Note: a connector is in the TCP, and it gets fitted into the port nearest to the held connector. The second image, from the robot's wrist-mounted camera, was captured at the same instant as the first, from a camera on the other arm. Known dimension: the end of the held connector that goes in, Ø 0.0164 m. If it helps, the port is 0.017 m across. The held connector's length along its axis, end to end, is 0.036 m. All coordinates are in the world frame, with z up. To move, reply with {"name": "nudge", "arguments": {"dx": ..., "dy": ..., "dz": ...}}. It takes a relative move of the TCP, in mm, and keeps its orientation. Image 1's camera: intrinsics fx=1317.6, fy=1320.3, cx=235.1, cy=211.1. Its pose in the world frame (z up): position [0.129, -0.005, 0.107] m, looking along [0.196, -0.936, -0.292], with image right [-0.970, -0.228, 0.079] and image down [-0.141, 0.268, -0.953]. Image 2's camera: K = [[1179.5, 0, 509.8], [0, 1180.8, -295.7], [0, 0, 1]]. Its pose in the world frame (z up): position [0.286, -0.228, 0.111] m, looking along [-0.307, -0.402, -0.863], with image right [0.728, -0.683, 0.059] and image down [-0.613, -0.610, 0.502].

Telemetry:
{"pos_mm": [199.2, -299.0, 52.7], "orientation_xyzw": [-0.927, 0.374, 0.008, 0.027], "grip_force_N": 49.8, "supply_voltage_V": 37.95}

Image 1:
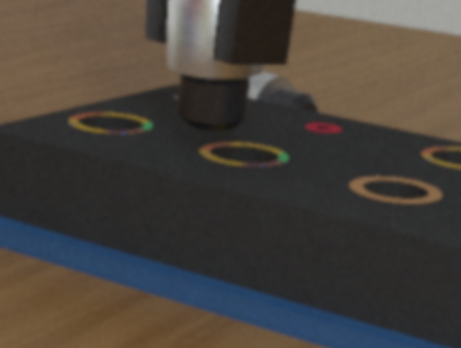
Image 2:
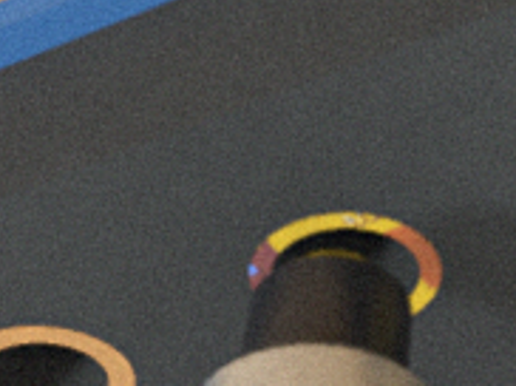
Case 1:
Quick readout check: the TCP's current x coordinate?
199.2 mm
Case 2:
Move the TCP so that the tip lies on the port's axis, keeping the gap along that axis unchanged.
{"name": "nudge", "arguments": {"dx": -6.8, "dy": -7.3, "dz": 0.0}}
